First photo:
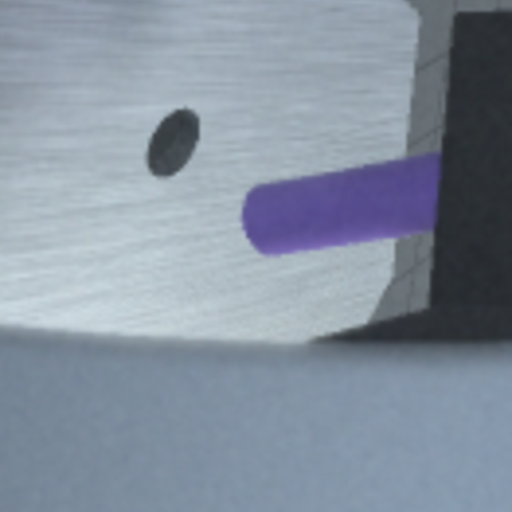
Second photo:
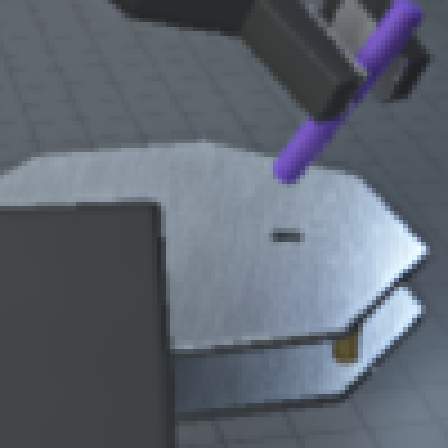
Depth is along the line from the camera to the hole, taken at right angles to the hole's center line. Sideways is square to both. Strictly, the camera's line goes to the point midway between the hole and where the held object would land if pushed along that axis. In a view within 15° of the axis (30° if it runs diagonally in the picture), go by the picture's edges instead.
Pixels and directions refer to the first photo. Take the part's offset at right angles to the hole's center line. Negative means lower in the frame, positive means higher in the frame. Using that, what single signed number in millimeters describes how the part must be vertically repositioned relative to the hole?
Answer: +2.2 mm
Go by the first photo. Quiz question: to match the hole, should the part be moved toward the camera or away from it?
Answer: Away from it
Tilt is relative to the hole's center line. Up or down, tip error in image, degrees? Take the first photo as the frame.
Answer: Down 30°
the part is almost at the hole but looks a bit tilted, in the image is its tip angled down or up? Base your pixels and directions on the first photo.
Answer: its tip is angled down.
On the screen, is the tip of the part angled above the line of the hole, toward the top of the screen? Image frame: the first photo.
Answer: No
